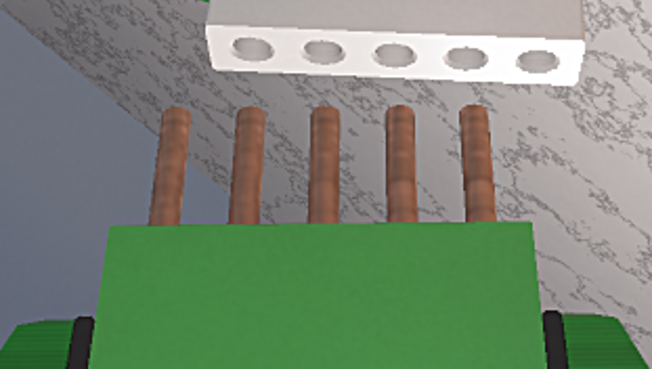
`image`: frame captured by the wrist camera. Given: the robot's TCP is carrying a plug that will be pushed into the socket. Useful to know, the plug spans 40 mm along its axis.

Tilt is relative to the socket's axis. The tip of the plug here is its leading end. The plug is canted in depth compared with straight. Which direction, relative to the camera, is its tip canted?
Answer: Away from the camera
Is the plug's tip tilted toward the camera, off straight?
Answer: No.
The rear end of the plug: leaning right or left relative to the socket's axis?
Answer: right
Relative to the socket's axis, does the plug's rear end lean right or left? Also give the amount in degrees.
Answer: 3° right
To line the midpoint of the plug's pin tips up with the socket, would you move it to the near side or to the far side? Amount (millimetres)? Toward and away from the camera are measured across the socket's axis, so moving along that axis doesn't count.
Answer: 0.1 mm to the far side
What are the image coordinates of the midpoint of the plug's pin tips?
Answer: (325, 114)
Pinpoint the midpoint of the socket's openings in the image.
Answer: (394, 55)
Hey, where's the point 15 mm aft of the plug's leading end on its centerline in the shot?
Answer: (322, 238)
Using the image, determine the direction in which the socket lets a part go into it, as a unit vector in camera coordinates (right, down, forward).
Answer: [0.04, -0.78, 0.63]
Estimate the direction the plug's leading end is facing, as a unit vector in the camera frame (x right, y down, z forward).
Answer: [-0.02, -0.70, 0.72]
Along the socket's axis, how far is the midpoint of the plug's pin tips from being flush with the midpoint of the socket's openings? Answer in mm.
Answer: 7.9 mm
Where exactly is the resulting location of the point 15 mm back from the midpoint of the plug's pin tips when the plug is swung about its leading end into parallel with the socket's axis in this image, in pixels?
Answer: (314, 246)
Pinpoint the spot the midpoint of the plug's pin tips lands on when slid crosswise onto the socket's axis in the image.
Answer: (391, 118)
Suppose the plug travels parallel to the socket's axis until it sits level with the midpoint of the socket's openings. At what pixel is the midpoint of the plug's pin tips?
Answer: (330, 51)
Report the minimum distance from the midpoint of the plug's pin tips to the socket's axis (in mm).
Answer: 7.1
